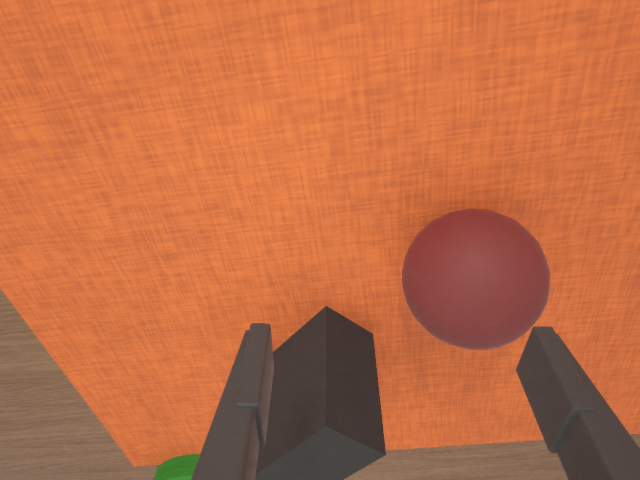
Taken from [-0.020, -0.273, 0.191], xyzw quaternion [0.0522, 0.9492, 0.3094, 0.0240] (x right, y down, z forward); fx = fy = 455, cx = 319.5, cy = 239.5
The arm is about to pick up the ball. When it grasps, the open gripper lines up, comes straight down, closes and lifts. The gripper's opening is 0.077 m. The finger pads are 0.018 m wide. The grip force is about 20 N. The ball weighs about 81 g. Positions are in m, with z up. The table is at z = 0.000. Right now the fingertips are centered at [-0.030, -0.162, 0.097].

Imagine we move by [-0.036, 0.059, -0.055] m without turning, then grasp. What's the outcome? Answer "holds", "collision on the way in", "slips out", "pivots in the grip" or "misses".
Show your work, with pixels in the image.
Open fingertips: [380, 334] and [543, 336]
Their height above the table: 0.042 m
Way in: clear.
The fingers overlap it by 0.016 m from their tips.
They meet a corner or a slope.
That's too steep for friction to hold.
Answer: slips out

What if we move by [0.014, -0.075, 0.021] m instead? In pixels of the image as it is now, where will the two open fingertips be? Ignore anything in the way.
[110, 159] and [548, 163]

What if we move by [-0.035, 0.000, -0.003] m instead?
[385, 330] and [637, 333]
